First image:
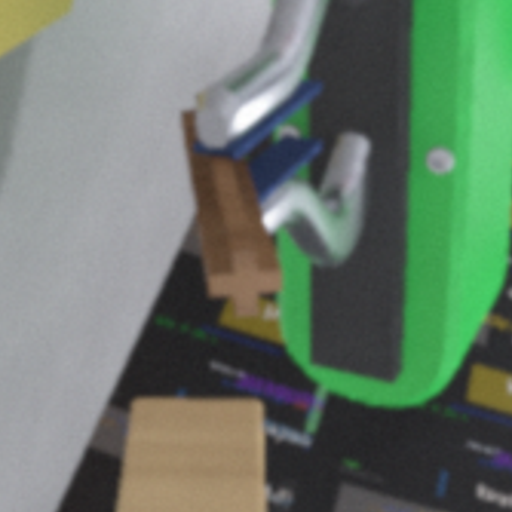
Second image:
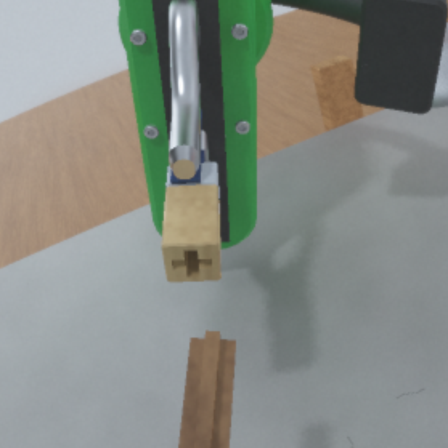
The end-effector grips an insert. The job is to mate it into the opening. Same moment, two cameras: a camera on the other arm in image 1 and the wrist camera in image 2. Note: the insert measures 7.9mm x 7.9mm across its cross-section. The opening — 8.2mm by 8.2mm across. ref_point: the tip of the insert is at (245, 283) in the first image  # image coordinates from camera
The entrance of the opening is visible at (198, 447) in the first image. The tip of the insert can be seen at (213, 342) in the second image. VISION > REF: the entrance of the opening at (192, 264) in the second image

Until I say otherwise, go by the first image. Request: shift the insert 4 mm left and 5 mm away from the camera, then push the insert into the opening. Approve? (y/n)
No. Tilt the insert's back end 6° right and 5° towards the camera, pivoting on its leading end. Then make that move, and push it straight in.
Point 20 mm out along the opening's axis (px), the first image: (204, 332)
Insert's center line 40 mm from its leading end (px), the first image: (216, 165)
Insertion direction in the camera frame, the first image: [0.00, 0.32, -0.95]
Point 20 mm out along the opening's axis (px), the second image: (190, 343)
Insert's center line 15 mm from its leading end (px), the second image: (206, 422)
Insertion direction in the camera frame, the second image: [-0.01, -0.71, 0.70]
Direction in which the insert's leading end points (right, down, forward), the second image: [0.08, -0.78, 0.62]
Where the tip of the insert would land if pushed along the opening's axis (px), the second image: (212, 248)
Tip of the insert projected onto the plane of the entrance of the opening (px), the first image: (246, 409)
